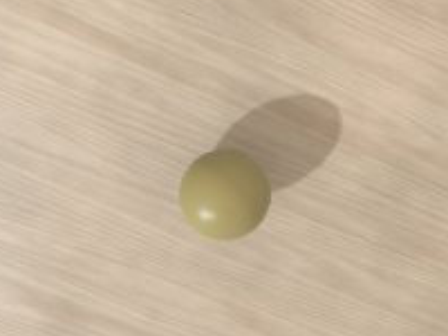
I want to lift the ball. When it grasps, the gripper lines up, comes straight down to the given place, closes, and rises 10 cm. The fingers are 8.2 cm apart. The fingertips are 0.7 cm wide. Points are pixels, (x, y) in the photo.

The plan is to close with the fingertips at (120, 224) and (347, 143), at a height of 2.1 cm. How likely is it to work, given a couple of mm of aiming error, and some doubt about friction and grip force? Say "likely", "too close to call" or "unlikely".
too close to call
